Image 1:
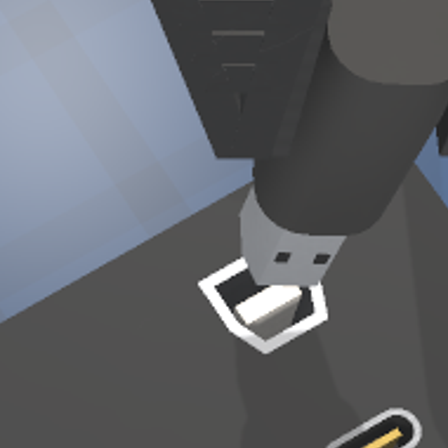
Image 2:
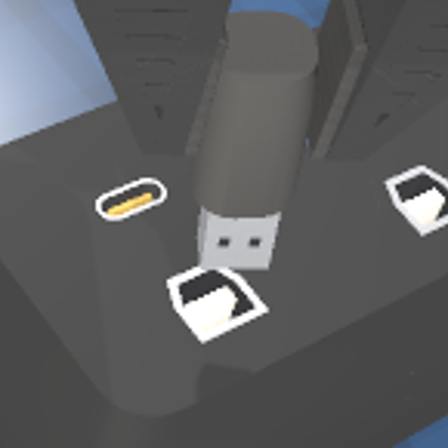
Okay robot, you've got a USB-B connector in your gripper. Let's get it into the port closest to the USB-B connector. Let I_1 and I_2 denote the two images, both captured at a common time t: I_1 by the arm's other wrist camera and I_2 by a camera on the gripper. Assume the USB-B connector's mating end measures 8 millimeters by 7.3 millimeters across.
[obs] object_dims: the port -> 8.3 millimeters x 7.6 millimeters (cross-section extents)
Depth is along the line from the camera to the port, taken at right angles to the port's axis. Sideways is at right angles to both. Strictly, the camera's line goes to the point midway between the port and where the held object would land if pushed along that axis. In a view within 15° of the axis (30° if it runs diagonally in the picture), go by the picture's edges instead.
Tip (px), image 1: (283, 251)
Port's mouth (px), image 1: (269, 296)
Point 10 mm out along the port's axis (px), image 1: (282, 255)
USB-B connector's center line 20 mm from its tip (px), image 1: (343, 135)
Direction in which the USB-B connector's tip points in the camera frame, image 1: [-0.07, 0.33, 0.94]
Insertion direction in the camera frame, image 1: [0.05, 0.26, 0.96]
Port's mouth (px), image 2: (212, 298)
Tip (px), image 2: (230, 244)
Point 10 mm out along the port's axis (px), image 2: (229, 248)
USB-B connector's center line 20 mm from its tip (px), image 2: (248, 138)
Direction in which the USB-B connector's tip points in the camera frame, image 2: [0.07, 0.44, 0.89]
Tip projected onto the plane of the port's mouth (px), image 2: (212, 297)
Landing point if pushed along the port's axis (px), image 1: (269, 297)

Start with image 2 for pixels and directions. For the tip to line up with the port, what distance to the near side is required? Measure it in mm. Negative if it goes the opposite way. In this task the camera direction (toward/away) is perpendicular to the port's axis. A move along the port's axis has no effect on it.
0.0

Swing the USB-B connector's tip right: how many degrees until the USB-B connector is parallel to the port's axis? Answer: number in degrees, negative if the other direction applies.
-5

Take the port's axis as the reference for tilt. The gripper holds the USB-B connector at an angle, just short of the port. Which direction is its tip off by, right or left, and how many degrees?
Right, 5 degrees

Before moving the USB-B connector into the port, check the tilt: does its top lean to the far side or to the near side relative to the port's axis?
Near side

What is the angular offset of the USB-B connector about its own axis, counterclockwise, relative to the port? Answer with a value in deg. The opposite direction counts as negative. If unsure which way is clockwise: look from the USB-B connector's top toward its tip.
-30

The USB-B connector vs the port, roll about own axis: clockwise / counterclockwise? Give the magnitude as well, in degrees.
30 degrees clockwise

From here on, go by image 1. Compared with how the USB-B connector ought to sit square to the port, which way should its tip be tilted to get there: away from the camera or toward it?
Away from the camera

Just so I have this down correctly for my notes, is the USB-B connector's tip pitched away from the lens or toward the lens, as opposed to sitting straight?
Toward

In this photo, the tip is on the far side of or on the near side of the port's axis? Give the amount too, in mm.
0.0 mm
